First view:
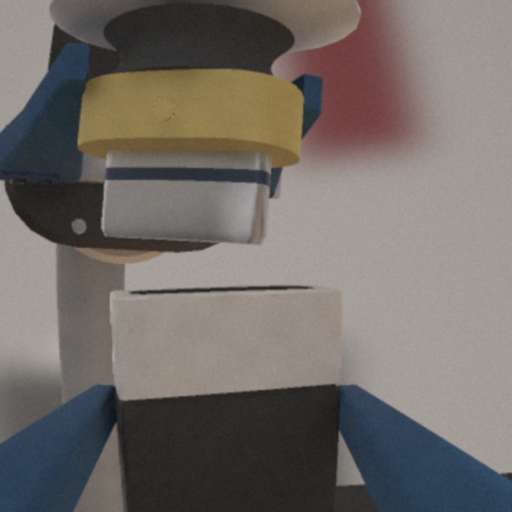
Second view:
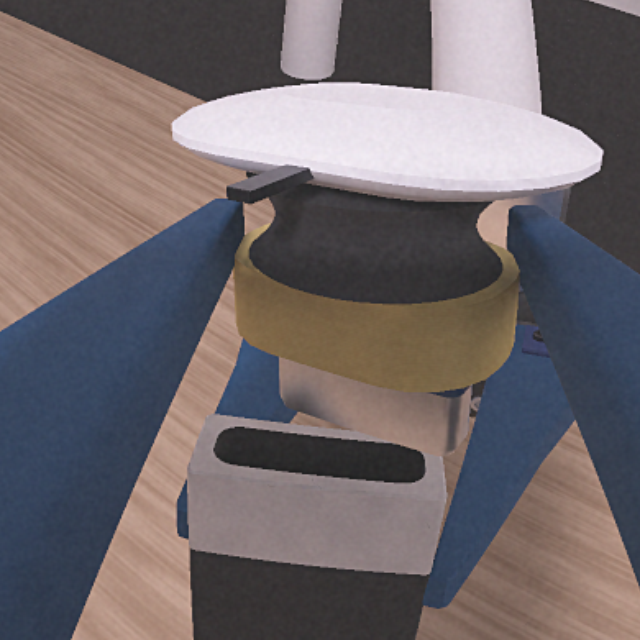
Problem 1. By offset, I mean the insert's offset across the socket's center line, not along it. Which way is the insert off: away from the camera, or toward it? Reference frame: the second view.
toward
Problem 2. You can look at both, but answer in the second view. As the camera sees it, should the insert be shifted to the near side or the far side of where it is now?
the far side
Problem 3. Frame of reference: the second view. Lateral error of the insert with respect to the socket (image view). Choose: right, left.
Right
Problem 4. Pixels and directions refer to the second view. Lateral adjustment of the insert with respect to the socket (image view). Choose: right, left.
Left
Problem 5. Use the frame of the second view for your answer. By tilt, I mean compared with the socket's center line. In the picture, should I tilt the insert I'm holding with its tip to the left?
Yes
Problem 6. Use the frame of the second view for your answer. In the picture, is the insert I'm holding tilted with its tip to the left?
No
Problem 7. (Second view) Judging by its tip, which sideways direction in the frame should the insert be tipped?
Left
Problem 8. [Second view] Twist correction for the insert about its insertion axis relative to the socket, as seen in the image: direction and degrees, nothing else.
counterclockwise 28°
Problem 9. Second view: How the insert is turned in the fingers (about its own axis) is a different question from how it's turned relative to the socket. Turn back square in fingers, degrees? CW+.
-28°
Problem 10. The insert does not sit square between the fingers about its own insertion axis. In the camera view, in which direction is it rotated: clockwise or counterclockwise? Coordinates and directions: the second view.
Clockwise
